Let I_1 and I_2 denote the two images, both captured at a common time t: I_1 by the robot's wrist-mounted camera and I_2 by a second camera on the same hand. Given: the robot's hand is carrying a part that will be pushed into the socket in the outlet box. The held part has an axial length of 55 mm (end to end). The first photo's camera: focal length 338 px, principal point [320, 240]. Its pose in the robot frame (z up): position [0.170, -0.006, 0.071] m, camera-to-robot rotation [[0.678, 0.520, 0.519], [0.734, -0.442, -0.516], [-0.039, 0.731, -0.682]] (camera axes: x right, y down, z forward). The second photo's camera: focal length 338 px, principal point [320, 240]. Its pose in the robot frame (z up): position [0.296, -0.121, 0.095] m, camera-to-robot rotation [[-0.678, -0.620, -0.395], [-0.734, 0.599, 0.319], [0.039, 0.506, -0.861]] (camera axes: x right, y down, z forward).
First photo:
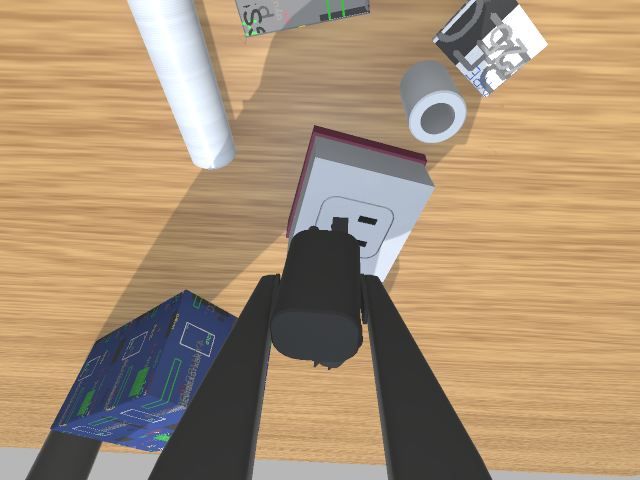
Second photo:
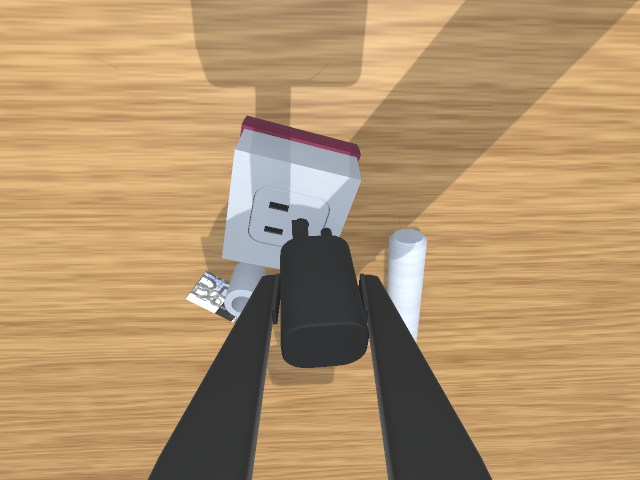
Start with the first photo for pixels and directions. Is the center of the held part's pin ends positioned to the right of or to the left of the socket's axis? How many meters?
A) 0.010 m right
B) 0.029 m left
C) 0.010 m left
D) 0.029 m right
C

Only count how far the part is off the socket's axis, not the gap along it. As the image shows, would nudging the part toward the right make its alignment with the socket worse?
No

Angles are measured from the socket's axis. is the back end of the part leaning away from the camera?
no

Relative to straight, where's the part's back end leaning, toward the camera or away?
It's leaning toward the camera.

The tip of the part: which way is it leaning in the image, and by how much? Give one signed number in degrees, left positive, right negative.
-5°

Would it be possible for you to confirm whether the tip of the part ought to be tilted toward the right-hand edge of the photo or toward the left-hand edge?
It ought to be tilted toward the left-hand edge.

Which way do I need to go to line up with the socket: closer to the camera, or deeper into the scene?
Deeper into the scene.

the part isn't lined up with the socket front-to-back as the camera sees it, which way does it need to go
back, away from the camera

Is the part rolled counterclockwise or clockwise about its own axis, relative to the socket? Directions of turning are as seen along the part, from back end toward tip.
Counterclockwise

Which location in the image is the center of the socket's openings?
[351, 229]

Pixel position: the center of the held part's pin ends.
[327, 230]

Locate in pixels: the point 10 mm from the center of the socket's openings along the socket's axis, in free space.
[353, 244]

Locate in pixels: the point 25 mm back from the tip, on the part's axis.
[323, 270]

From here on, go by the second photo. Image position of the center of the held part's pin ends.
[312, 232]

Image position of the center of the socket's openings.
[288, 221]

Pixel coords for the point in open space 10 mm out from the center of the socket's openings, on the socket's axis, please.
[286, 235]

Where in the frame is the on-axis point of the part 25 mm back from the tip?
[317, 275]

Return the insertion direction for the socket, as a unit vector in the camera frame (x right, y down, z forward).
[0.00, -0.63, 0.78]

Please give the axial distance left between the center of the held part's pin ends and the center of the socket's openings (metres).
0.004

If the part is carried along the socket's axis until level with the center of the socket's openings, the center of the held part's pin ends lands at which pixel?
[312, 226]

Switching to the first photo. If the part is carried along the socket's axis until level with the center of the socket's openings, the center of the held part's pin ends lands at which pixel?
[327, 224]

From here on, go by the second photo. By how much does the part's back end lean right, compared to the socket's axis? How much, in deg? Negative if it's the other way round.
5
